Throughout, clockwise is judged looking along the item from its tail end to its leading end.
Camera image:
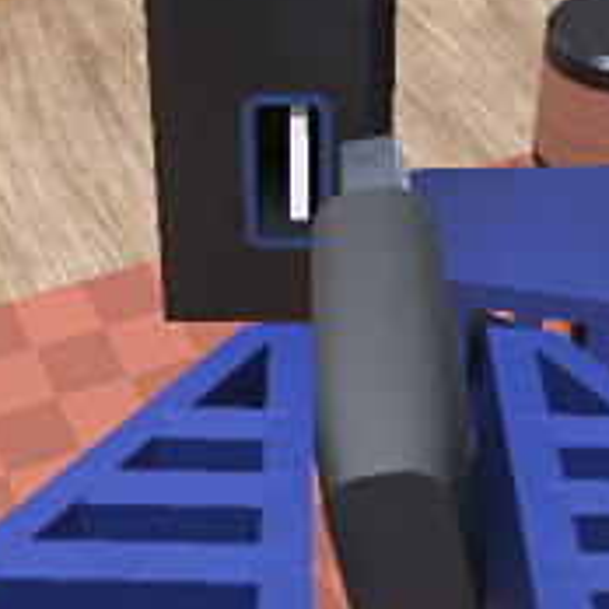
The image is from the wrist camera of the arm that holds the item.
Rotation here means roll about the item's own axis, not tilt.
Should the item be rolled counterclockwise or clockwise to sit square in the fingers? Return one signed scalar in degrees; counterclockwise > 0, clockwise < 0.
-13
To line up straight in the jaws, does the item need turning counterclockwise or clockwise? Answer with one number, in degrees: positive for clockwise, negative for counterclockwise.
13
